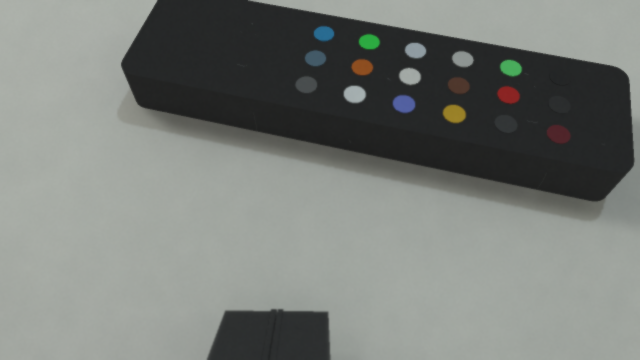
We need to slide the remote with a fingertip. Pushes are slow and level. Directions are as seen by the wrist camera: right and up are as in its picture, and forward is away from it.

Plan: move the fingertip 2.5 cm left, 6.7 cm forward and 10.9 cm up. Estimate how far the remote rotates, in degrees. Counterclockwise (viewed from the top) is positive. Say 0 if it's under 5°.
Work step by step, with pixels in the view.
The push goes from [277, 343] to [224, 6].
In the view, it goes mostly up.
The center of mass is at [371, 87].
The push's line passes left of the center of mass.
Pushing up, left of the center of mass, turns it clockwise.
Answer: -32

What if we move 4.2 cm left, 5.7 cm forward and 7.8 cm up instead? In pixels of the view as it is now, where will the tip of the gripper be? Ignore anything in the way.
[175, 83]
